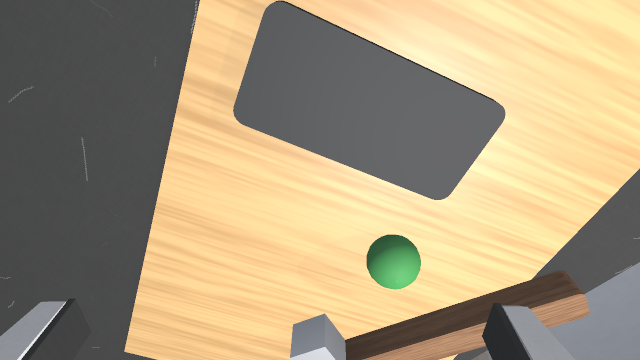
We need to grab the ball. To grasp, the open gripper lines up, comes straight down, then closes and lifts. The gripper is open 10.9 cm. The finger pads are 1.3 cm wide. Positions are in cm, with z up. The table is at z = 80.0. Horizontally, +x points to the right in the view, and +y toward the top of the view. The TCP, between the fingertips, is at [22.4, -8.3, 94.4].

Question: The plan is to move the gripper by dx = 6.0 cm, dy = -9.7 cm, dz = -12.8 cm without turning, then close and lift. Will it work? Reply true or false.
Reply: true

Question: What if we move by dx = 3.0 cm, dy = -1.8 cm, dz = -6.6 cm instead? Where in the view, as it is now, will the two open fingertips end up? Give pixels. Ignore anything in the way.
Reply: [246, 222] and [485, 224]

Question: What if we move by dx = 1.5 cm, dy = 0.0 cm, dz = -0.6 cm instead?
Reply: [150, 297] and [532, 301]

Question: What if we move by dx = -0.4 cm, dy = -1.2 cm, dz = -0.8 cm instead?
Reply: [98, 319] and [454, 323]

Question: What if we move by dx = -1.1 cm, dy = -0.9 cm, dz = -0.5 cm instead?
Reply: [68, 320] and [437, 324]

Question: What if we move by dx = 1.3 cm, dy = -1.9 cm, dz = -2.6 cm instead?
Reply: [179, 292] and [481, 295]
